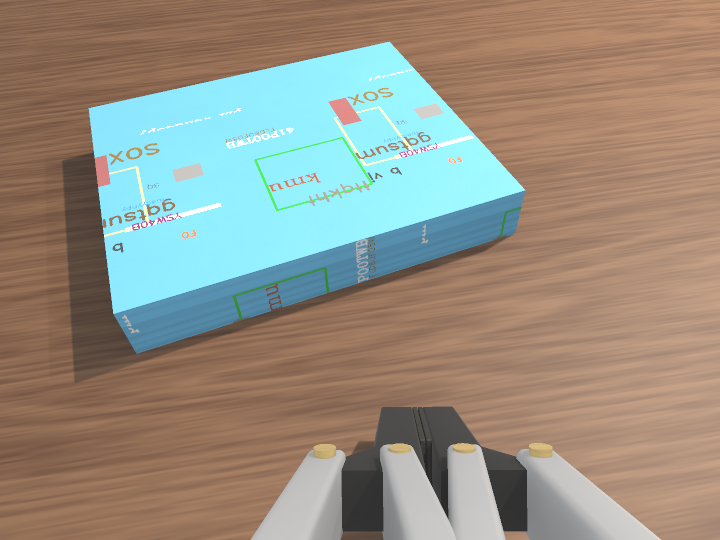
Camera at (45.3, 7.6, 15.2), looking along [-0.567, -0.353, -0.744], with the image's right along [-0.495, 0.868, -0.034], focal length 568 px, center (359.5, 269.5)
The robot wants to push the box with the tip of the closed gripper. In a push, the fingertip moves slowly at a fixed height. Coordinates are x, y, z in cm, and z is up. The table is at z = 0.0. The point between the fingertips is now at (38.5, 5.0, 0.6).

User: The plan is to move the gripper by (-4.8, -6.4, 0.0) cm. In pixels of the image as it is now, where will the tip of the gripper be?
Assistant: (316, 241)

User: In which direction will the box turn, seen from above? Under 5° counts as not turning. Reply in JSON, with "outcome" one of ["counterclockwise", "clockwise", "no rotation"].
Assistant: {"outcome": "no rotation"}

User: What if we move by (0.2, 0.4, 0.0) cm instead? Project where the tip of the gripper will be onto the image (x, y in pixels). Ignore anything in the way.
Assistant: (428, 440)

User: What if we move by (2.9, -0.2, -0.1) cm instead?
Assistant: (359, 522)

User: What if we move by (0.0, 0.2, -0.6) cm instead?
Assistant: (421, 439)
